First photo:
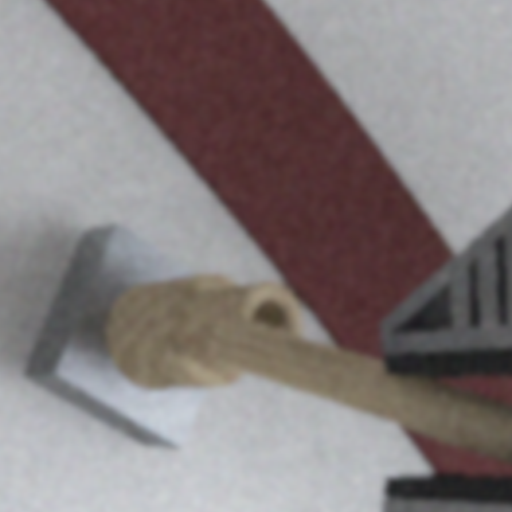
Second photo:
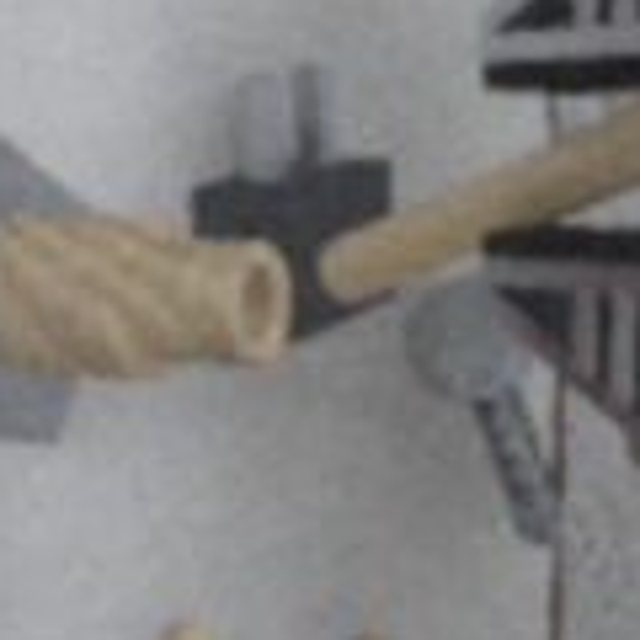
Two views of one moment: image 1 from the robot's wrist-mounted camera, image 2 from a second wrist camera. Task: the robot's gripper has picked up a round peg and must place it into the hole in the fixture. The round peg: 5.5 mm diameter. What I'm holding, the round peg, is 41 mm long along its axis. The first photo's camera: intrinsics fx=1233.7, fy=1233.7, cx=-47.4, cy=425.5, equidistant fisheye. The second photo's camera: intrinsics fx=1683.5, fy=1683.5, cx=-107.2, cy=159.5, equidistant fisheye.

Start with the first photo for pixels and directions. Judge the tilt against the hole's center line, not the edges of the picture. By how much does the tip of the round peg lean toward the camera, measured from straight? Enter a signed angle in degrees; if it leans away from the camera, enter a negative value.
22°
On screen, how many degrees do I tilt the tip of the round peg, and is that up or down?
20°, down
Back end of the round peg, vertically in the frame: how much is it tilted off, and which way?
20°, down
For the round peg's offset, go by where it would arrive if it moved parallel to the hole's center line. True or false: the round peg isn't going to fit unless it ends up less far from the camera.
False
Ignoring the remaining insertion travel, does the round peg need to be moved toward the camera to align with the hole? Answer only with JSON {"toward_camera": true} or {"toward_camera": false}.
{"toward_camera": false}
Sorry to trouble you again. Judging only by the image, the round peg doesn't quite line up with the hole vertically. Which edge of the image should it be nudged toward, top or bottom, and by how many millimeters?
Top, 1.0 mm
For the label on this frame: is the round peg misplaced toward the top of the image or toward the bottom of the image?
Bottom
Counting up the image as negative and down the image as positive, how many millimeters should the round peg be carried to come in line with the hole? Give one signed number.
-1.0 mm
